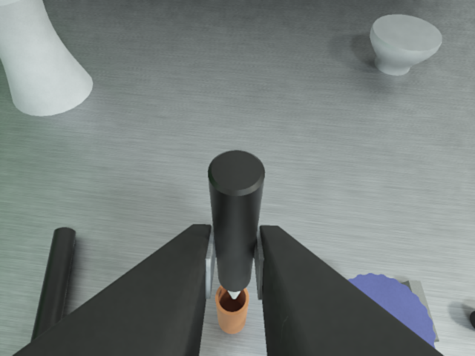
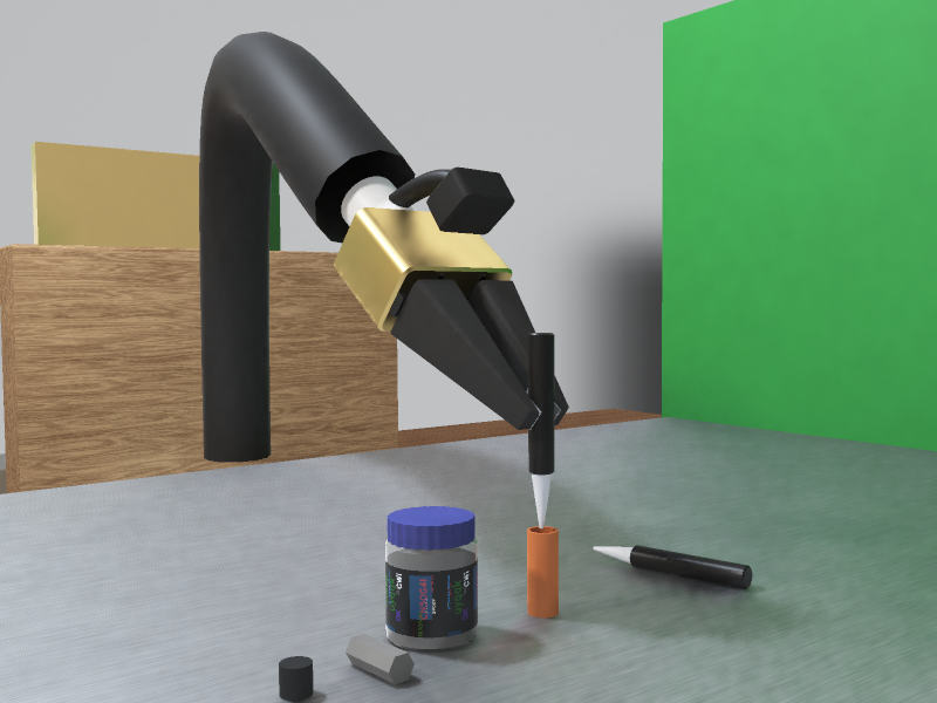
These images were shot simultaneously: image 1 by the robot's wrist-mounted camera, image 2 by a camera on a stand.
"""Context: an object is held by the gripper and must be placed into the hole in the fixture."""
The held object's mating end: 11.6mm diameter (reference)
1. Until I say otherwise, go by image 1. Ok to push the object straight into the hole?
Yes. It's lined up and straight, so guide it straight in.
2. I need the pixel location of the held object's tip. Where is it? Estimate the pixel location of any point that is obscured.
(234, 296)
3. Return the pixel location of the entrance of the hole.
(232, 297)
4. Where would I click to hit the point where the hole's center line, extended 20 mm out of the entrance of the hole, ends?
(232, 285)
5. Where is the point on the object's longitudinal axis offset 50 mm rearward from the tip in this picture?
(234, 260)
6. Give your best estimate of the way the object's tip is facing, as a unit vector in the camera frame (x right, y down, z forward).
[-0.01, 0.58, 0.81]
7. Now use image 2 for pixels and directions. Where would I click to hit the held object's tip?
(541, 528)
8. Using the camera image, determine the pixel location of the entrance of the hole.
(542, 530)
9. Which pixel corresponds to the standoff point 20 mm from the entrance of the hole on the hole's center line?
(542, 494)
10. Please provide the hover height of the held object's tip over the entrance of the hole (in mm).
1.2 mm
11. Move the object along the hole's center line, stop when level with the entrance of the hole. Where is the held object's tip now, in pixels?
(541, 530)
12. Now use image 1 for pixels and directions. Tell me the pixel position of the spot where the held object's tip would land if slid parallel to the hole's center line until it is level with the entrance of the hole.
(234, 297)
